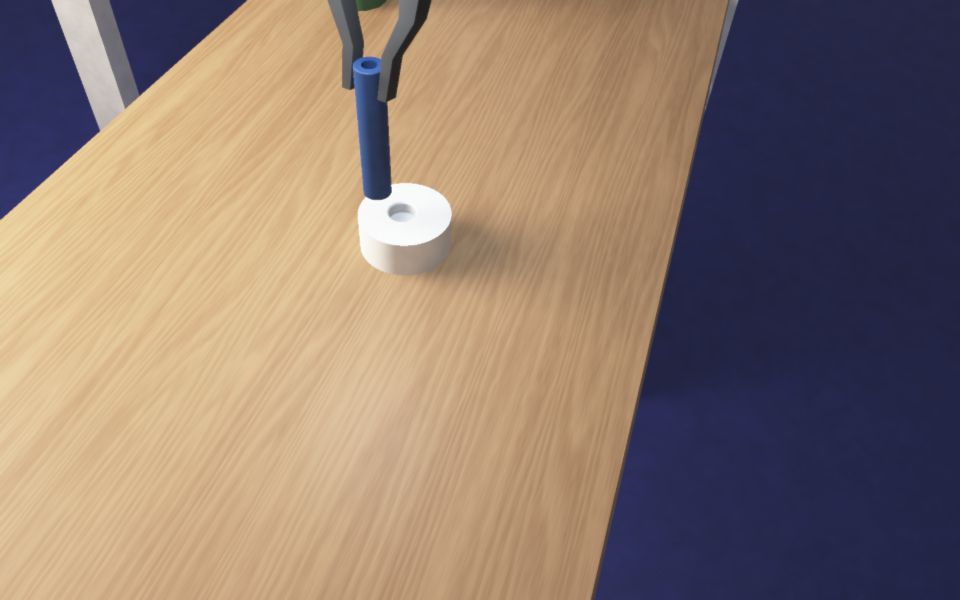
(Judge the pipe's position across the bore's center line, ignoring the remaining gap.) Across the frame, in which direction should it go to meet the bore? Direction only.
right
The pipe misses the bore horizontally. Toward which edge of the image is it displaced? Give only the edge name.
left
